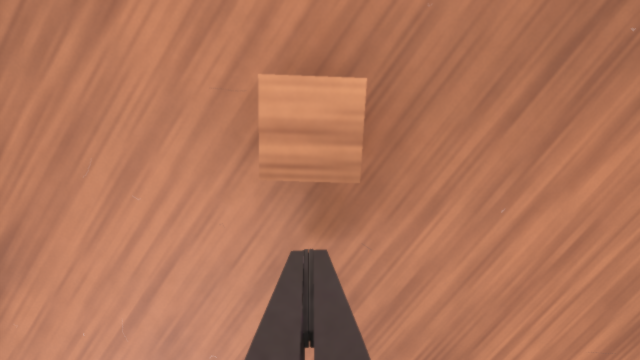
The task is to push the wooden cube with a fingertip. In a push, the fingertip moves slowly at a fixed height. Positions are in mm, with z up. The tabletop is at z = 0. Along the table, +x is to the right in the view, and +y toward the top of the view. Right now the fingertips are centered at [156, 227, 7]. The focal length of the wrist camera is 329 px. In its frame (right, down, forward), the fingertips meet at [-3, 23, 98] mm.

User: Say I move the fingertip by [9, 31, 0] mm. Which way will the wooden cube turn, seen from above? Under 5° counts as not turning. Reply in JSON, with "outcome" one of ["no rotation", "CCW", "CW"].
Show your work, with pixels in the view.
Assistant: The push goes from [309, 256] to [340, 154].
In the view, it goes mostly up.
The center of mass is at [311, 126].
The push's line passes right of the center of mass.
Pushing up, right of the center of mass, turns it counterclockwise.
Answer: {"outcome": "CCW"}
